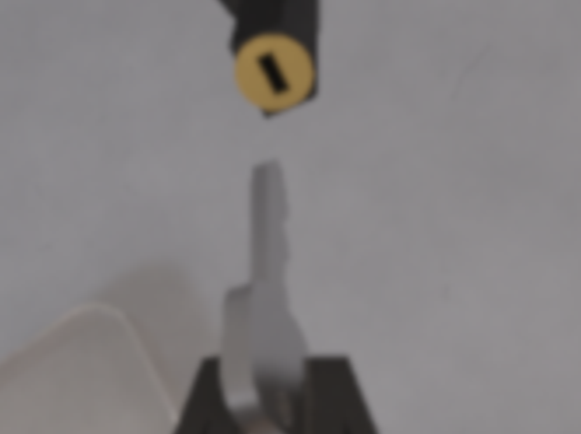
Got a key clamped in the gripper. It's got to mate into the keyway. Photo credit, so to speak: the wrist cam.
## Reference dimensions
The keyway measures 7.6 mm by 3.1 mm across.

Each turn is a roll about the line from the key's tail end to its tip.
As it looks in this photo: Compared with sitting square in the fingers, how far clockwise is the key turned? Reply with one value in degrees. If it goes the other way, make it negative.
-24.7

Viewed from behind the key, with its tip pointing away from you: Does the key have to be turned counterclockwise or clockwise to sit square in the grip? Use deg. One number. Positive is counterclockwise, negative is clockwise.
-24.7
